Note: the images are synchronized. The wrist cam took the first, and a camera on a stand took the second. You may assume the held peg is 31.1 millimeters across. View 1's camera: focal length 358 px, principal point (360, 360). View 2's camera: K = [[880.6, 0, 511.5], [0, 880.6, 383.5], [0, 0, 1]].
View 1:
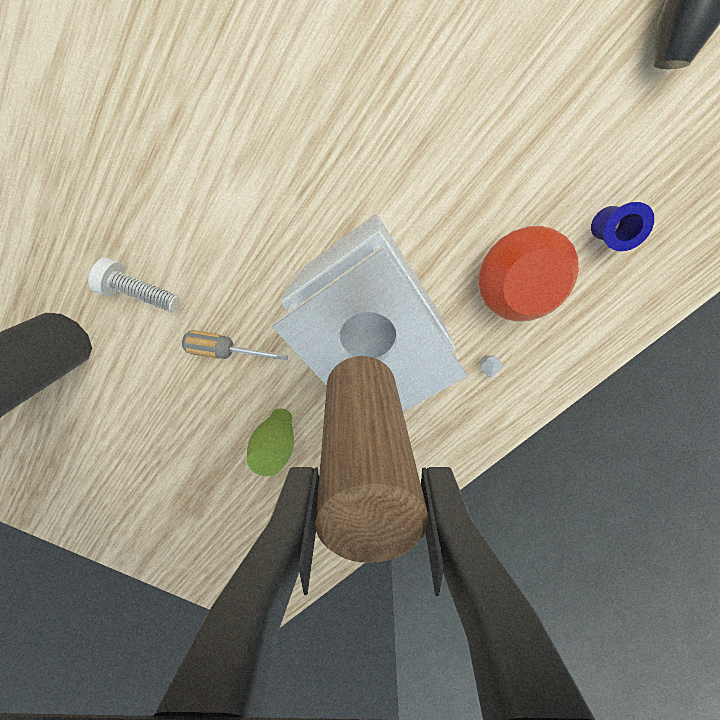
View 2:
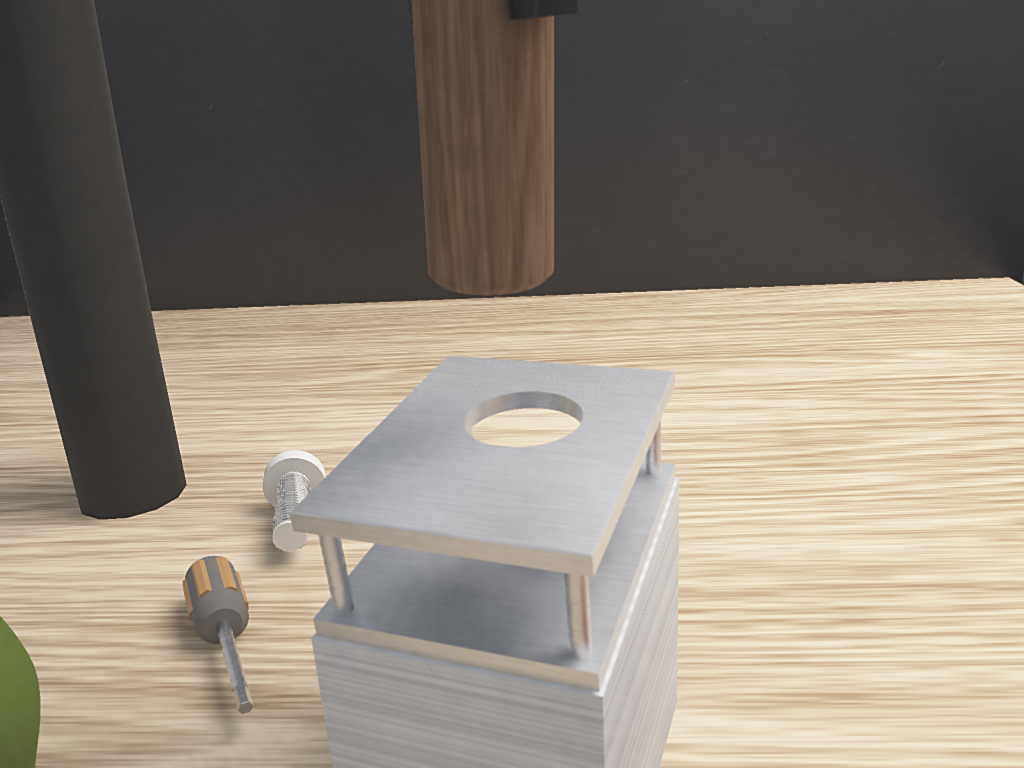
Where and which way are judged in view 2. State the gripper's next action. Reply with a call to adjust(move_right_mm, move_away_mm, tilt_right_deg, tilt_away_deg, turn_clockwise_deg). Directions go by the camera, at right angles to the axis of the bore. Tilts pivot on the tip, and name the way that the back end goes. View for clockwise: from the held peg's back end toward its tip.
adjust(5.0, -1.9, -4, 0, 0)
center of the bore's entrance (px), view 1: (368, 339)
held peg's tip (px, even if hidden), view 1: (361, 384)
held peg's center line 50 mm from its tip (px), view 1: (367, 462)
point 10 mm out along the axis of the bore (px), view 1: (368, 347)
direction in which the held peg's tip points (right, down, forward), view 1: [-0.04, -0.46, 0.89]
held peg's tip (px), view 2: (491, 277)
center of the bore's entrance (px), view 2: (523, 417)
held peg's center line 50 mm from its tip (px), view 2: (484, 64)
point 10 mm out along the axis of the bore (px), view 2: (520, 383)
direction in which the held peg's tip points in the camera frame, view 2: [0.02, 0.91, 0.42]
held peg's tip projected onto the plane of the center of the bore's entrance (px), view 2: (504, 416)
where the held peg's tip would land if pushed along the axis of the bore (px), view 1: (360, 344)
